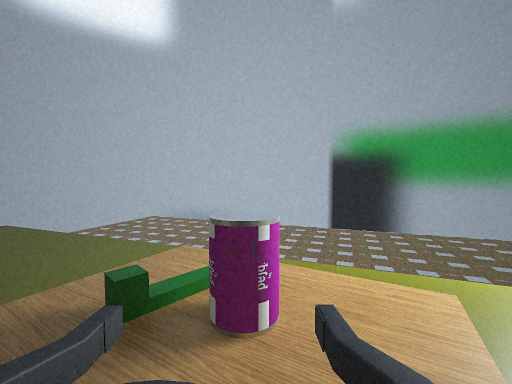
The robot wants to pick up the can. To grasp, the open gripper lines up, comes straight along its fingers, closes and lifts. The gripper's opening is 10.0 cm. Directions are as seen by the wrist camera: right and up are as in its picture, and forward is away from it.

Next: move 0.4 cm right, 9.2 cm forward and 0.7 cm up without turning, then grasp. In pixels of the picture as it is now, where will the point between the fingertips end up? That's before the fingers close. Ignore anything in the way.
[239, 256]

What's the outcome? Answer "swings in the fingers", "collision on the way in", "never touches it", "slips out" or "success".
never touches it

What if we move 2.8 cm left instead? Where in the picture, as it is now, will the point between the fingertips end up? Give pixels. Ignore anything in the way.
[165, 318]

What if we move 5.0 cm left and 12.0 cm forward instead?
[188, 256]
